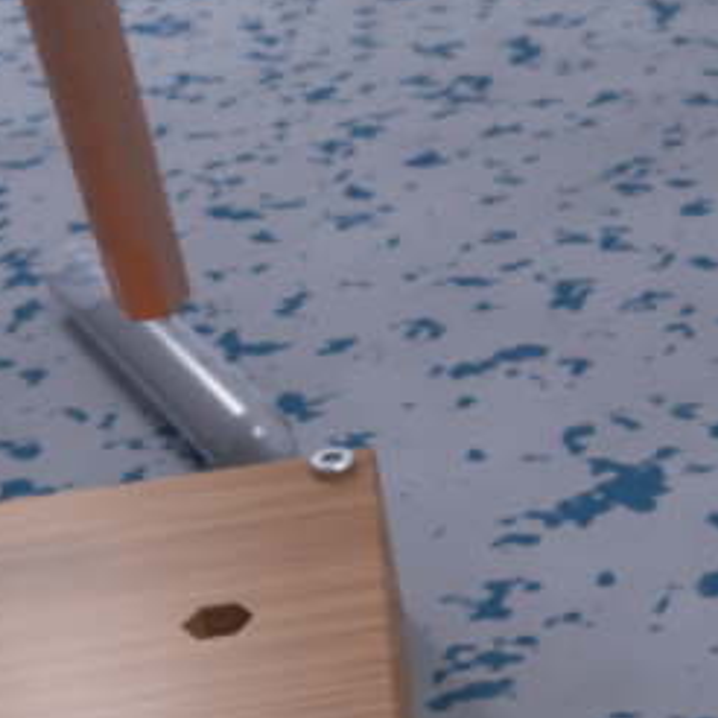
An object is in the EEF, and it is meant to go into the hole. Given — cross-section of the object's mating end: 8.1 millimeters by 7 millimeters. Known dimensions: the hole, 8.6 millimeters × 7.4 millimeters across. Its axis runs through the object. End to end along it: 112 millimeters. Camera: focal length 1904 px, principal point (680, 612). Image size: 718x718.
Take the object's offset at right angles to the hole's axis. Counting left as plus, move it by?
1.3 mm
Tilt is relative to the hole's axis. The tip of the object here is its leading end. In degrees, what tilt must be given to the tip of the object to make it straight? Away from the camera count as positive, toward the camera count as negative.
-21.1°
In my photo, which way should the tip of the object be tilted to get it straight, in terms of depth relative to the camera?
Toward the camera
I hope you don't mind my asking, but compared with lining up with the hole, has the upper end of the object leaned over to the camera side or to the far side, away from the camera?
Camera side
